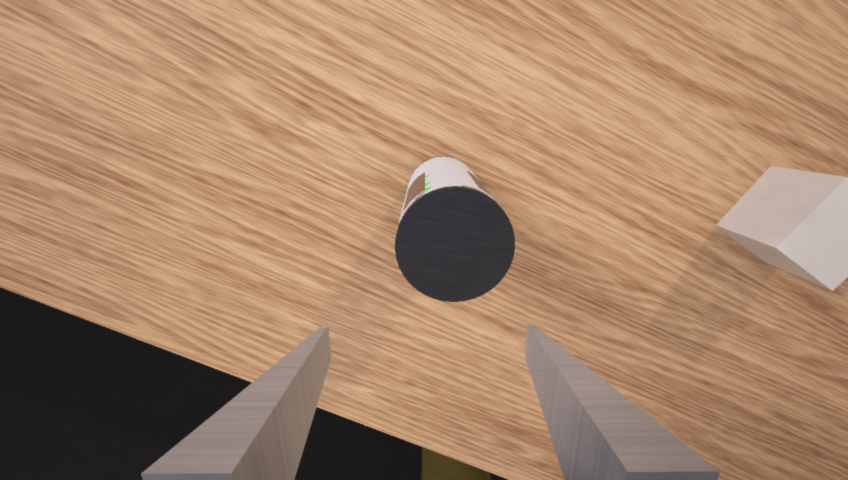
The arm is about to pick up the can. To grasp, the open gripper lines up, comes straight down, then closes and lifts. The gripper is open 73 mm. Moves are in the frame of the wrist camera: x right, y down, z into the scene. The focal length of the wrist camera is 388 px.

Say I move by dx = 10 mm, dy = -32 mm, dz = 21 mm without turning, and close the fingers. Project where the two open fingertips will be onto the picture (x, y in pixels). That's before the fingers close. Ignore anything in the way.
(364, 254) and (535, 252)

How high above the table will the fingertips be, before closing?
140 mm

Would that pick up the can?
No.

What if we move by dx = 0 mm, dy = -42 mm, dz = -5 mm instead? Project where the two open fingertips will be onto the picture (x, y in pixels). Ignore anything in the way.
(326, 229) and (529, 227)

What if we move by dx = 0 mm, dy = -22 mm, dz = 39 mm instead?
(349, 273) and (504, 272)

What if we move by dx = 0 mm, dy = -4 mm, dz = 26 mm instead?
(344, 315) and (509, 314)

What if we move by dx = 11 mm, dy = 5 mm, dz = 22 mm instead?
(368, 338) and (538, 337)
